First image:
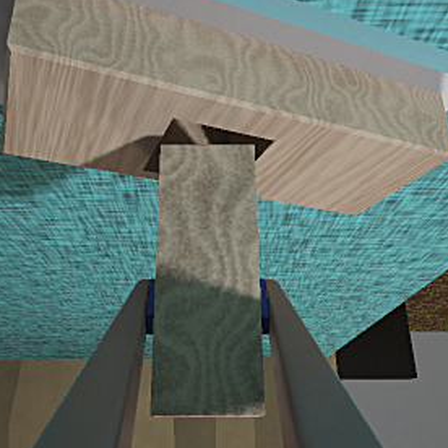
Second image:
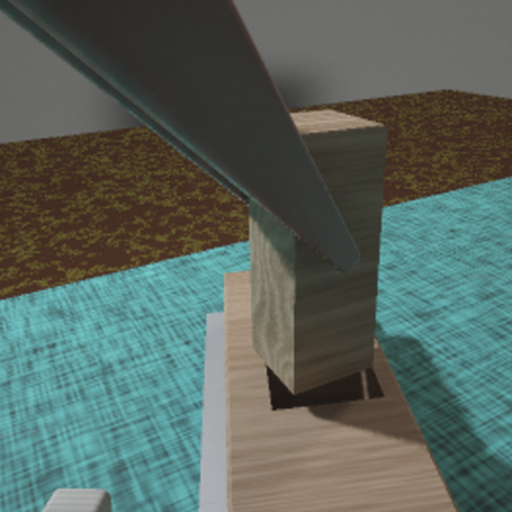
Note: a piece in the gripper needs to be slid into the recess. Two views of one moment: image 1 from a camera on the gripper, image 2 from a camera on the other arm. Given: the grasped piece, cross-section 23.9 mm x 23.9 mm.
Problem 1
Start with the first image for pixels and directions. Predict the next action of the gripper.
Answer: Swing the piece's rear end 2.0 deg towards the camera, pivoting on its tip. Roll it 22.0 deg clockwise, as seen from its rear end. Move the piece 2 mm away from the camera. Then push it straight in.
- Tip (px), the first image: [207, 165]
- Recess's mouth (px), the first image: [205, 156]
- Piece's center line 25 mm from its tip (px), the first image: [207, 251]
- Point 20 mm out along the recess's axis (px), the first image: [205, 221]
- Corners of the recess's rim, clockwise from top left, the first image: [173, 118], [275, 140], [230, 186], [142, 170]
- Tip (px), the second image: [311, 358]
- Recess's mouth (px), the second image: [319, 369]
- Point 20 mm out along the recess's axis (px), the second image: [318, 305]
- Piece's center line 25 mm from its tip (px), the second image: [312, 274]
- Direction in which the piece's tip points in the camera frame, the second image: [-0.02, 0.94, 0.35]
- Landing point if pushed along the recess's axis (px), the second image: [311, 371]
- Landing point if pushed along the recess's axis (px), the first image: [207, 152]
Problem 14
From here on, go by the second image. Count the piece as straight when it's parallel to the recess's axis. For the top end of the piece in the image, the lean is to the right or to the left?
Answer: right
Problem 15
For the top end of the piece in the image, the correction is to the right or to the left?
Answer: left
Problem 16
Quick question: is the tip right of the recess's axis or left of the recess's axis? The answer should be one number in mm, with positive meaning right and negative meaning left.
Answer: -2
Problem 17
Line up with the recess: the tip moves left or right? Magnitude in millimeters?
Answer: 2 mm right
